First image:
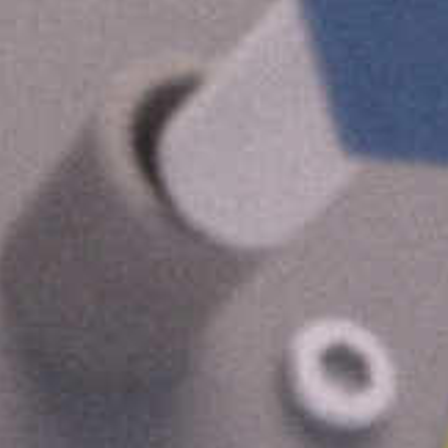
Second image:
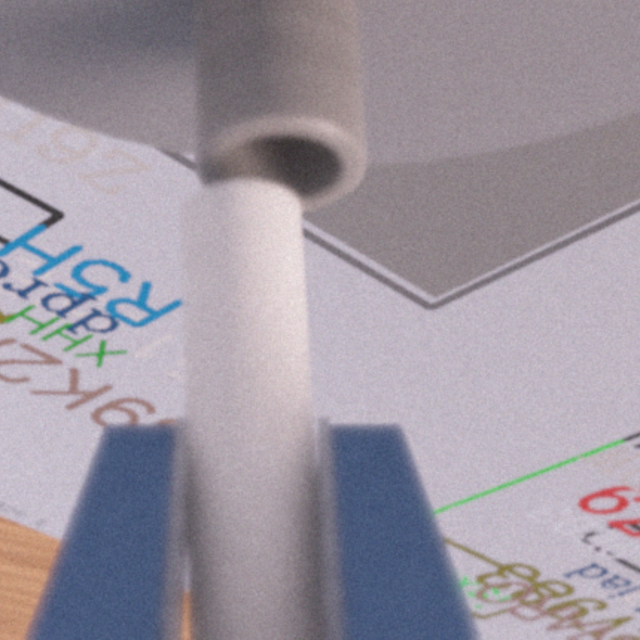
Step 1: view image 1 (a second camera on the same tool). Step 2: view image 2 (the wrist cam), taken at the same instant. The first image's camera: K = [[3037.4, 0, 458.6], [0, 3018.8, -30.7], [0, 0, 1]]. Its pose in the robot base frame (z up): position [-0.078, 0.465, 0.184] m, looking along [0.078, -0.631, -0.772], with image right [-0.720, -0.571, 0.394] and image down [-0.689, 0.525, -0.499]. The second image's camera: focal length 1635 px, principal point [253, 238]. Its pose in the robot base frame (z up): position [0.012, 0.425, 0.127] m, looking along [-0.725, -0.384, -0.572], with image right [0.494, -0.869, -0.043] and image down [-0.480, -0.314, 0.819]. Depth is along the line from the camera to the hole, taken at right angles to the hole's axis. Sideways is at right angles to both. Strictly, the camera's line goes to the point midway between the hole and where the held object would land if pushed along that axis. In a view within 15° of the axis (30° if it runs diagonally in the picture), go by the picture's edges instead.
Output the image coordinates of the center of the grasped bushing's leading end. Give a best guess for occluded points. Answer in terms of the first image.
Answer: [235, 174]

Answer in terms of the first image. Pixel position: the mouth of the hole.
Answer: [209, 149]

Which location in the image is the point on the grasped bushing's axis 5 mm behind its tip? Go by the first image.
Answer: [284, 123]

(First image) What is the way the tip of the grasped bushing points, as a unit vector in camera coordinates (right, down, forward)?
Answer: [-0.50, 0.52, 0.69]

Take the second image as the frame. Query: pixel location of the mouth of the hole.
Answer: [280, 171]

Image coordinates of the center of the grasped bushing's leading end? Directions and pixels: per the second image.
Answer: [240, 211]

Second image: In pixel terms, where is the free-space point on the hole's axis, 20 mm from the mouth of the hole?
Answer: [289, 448]

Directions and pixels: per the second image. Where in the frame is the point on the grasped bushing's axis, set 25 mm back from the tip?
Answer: [255, 582]

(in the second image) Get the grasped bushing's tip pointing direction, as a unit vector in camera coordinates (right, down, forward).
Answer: [-0.04, -0.88, 0.48]

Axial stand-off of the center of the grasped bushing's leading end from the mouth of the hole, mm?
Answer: 2.6 mm

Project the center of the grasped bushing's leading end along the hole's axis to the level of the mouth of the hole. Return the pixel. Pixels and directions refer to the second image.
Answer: [239, 178]

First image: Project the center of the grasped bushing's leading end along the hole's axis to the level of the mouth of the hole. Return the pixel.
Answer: [214, 200]

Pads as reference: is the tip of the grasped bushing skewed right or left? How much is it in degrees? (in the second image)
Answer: left, 2 degrees

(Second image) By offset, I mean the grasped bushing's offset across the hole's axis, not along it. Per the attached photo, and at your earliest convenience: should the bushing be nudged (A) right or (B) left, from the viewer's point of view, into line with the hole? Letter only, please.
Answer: A

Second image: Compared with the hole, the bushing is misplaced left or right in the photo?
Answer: Left

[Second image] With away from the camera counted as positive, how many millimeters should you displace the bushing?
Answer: -0.7 mm

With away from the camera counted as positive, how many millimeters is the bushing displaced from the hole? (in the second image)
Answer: 0.7 mm

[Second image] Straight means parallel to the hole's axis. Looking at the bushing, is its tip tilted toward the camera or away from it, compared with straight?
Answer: toward

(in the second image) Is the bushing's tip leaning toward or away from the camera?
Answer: It's leaning toward the camera.

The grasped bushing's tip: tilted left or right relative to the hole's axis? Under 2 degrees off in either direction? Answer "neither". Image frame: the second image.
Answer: neither

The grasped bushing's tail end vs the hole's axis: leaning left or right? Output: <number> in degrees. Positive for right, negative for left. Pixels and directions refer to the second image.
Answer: 1

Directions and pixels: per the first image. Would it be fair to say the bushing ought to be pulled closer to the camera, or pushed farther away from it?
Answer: pushed

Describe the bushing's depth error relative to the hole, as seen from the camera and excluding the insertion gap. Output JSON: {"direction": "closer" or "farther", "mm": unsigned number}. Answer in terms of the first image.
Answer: {"direction": "closer", "mm": 2.2}
